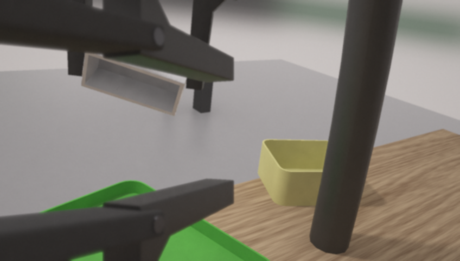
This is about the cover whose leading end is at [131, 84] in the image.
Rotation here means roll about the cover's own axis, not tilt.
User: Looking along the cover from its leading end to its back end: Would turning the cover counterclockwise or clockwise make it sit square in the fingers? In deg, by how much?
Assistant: Counterclockwise, 13.4 deg
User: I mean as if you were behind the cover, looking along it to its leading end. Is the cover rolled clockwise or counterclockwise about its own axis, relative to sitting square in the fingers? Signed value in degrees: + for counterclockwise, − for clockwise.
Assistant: 13.4
